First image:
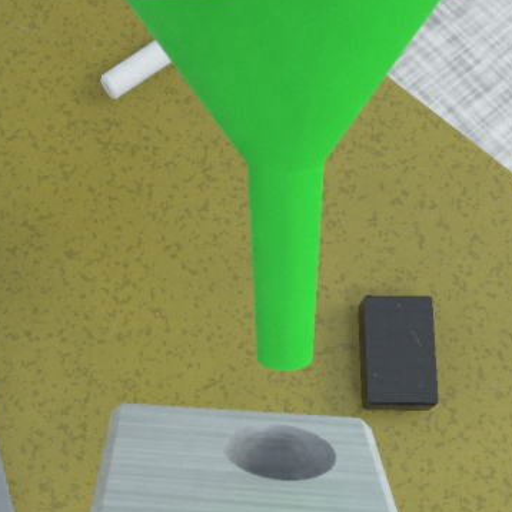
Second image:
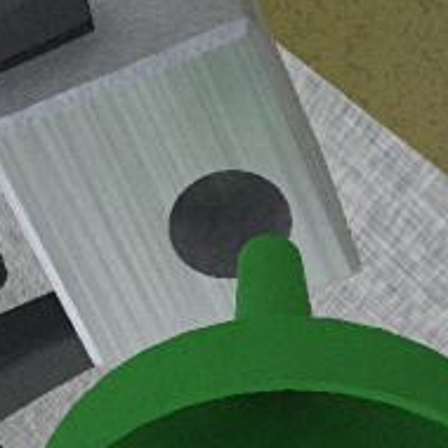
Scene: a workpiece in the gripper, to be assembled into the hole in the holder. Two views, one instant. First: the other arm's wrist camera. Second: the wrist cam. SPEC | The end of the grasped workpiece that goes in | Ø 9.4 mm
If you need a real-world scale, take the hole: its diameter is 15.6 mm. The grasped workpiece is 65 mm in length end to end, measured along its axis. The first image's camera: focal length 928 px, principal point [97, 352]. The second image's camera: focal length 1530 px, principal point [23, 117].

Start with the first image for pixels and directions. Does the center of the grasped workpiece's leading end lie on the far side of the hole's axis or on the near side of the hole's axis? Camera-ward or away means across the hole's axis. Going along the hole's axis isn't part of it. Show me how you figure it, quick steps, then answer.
The first image: tip at [284, 357], hole at [279, 450]
The second image: tip at [269, 263], hole at [230, 225]
Let g be the gap along the axis, d the offset away from the first image's camera, and s the offset to the right in the first image
s ≈ -0.6 mm
In the first image it looks 12.8 mm out along the axis: 0.87 g + 0.49 d = 12.8
In the second image it looks 3.7 mm across the axis (right is positive): 1.0 d + 0.09 s = 3.7
Solving: g = 12.6 mm, d = 3.8 mm
So: far side

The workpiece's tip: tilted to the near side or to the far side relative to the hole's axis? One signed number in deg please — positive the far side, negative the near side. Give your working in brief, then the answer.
If it were straight, the workpiece would be seen about 66° from end-on
It's seen about 62° from end-on
Its rear end leans 66 - 62 = 4° to the near side, so its tip points to the far side
So: 4

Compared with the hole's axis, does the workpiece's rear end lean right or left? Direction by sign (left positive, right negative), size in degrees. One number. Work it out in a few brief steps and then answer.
Tip at [284, 357]
30 mm back along its center line: [285, 143]
If it were straight, that would be at [307, 139]
The difference has a component of 21.1 px left
At about 8.21 px/mm, that's 21.1 / 8.21 = 2.6 mm
Its rear end leans asin(2.6 / 30) = 5° that way, so its tip points right
So: 5

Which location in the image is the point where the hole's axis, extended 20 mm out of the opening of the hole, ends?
[293, 318]

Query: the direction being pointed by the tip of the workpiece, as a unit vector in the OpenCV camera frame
[0.09, 0.89, 0.46]

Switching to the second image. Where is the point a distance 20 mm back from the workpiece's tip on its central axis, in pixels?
[275, 347]

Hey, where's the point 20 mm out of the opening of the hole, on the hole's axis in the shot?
[247, 309]

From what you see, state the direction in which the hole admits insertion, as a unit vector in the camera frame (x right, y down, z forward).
[0.02, -0.41, 0.91]

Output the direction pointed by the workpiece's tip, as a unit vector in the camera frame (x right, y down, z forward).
[0.12, -0.36, 0.93]

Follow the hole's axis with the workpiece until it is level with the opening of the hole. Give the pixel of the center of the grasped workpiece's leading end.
[257, 212]

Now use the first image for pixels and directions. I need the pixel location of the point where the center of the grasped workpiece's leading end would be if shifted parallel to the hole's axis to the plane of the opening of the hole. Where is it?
[275, 437]

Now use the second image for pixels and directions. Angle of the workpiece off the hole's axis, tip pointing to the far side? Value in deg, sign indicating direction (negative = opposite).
5

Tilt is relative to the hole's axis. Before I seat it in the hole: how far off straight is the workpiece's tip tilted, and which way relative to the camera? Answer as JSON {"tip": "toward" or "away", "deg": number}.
{"tip": "away", "deg": 5}

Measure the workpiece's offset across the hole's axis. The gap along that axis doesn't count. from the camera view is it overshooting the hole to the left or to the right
to the right

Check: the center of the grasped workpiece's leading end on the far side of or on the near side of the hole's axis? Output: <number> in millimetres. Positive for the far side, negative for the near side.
-0.9
